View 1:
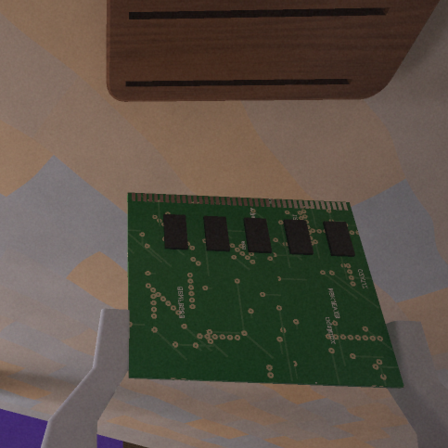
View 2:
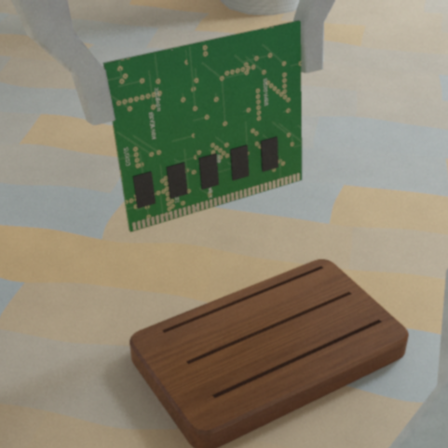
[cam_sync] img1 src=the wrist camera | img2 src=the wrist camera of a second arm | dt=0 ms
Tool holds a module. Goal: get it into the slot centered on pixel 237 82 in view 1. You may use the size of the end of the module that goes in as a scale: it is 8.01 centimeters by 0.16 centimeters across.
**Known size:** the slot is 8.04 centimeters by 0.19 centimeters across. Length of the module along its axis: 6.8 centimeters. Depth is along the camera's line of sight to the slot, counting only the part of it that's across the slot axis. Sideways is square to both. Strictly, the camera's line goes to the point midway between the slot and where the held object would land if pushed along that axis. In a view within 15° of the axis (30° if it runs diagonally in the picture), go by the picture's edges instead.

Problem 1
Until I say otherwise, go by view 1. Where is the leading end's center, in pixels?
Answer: [238, 198]

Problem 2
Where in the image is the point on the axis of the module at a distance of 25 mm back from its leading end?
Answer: [247, 257]

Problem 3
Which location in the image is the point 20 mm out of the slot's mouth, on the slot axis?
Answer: [247, 114]

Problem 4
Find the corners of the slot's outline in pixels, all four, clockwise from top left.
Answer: [130, 81], [348, 78], [345, 84], [129, 86]

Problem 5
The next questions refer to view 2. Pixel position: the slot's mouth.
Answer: [246, 297]

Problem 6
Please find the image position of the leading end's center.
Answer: [219, 204]

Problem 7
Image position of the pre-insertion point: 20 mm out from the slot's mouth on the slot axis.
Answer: [247, 261]

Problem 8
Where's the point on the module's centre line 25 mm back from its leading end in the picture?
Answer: [215, 149]

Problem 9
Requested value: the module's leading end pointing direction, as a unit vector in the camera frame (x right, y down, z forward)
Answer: [0.06, 0.82, 0.57]

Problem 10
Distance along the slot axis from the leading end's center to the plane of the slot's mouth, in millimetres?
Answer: 36.1 mm

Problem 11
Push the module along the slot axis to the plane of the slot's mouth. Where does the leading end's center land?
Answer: [220, 271]

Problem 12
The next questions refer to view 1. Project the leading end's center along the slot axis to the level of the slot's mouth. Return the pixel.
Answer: [223, 137]

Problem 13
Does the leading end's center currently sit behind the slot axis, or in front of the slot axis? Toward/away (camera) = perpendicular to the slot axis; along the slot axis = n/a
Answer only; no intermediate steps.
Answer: behind

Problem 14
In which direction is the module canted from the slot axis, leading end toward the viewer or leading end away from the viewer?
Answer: toward

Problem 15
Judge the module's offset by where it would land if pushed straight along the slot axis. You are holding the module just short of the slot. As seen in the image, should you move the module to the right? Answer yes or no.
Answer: Yes

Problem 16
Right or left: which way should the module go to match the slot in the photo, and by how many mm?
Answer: Right, 9.5 mm

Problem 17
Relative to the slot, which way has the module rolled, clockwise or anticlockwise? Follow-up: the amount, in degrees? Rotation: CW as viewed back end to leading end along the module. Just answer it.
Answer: 3 degrees clockwise

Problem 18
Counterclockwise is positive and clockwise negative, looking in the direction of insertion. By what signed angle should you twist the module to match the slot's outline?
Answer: +3°

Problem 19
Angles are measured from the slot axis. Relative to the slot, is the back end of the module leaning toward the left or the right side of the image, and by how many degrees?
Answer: Toward the left side, 4 degrees

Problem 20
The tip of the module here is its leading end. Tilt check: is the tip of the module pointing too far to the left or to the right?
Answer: right

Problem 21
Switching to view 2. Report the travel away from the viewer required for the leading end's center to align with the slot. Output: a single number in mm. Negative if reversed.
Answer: -17.6

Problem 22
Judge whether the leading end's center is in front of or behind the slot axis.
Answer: behind
